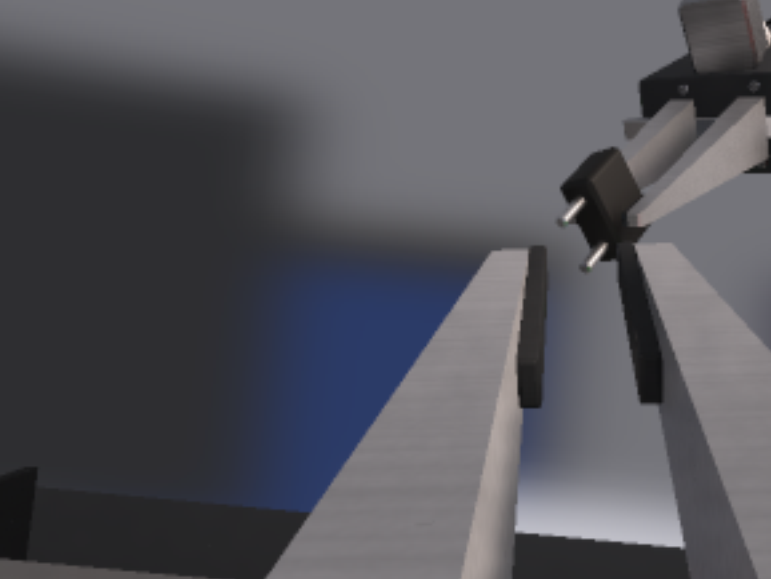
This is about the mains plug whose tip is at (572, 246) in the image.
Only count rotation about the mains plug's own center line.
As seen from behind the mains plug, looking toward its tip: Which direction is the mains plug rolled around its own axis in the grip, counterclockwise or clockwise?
Clockwise
